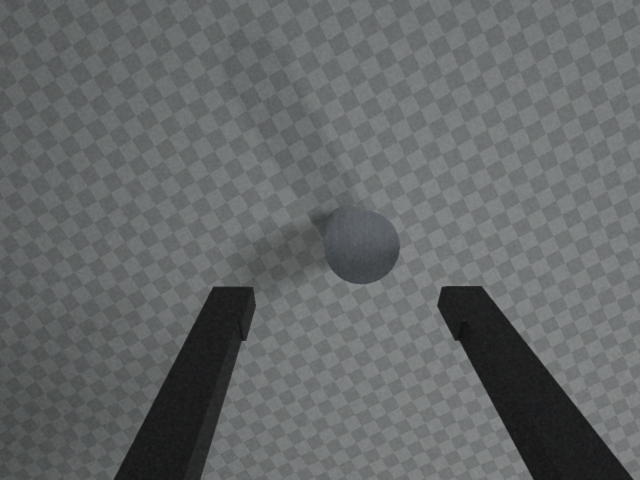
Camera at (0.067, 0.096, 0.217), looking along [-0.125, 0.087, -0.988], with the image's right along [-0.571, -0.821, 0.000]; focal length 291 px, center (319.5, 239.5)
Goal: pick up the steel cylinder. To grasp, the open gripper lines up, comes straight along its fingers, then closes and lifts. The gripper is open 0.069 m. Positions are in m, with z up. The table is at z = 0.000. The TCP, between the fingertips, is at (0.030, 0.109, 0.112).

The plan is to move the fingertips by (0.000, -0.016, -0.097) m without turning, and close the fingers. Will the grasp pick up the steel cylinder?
Yes.

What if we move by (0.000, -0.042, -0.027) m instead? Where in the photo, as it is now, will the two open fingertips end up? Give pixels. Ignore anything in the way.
(341, 225) and (493, 225)

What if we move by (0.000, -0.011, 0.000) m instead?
(278, 280) and (463, 280)

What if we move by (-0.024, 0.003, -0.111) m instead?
(302, 273) and (393, 273)

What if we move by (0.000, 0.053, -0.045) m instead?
(195, 321) and (322, 320)

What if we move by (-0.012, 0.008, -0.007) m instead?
(260, 325) and (430, 325)

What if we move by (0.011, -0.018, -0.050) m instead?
(290, 230) and (419, 230)
